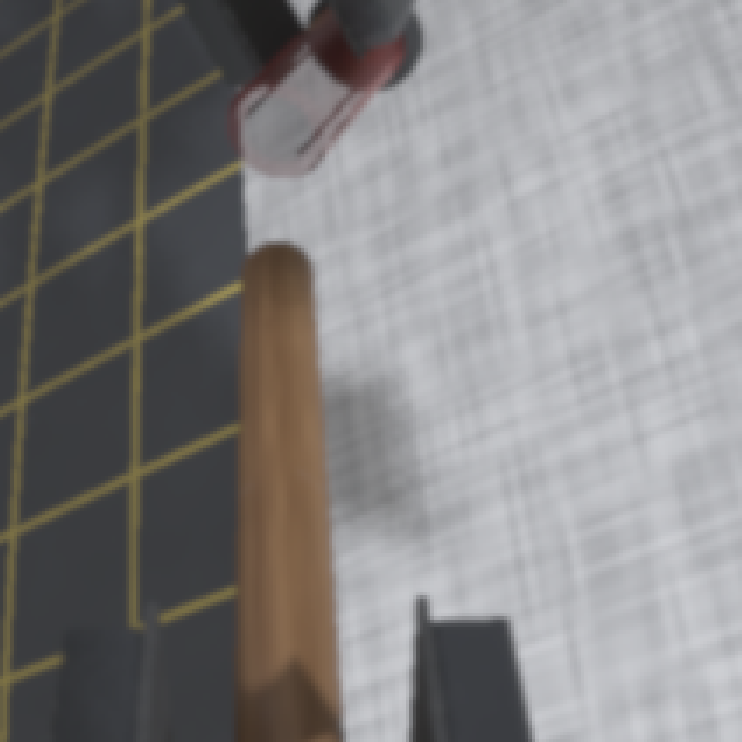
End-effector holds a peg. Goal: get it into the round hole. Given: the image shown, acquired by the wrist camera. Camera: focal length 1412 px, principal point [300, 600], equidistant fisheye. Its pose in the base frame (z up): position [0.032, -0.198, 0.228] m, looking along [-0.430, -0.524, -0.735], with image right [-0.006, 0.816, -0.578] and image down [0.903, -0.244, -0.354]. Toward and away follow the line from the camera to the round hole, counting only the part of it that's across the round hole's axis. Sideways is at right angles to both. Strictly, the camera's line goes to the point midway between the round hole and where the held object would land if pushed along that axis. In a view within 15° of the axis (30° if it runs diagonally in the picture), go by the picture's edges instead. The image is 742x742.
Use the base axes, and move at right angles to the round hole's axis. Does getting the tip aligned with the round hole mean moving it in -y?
yes

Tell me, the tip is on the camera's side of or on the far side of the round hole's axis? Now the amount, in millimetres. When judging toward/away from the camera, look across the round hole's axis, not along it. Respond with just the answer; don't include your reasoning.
far side, 0.1 mm

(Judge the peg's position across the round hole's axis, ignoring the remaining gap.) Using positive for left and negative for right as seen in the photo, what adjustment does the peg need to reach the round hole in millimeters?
+8.0 mm

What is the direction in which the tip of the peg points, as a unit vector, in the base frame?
[-0.92, -0.26, -0.31]

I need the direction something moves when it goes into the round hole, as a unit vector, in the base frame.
[-0.88, 0.08, -0.47]

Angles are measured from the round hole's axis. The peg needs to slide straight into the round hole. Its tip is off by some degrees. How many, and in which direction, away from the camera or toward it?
14.6 degrees, away from the camera.

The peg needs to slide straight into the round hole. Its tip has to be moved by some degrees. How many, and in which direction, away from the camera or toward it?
14.6 degrees, toward the camera.

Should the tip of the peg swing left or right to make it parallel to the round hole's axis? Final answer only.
right

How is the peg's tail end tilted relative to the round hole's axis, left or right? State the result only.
right

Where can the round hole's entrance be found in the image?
[276, 131]

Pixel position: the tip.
[278, 272]

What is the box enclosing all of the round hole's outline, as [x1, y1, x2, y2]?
[243, 98, 310, 163]

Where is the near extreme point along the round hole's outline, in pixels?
[296, 107]

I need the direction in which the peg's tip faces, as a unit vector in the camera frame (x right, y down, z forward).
[-0.02, -0.66, 0.75]

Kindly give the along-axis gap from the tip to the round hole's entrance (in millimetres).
17.2 mm

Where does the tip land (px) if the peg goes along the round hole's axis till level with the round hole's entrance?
[343, 185]
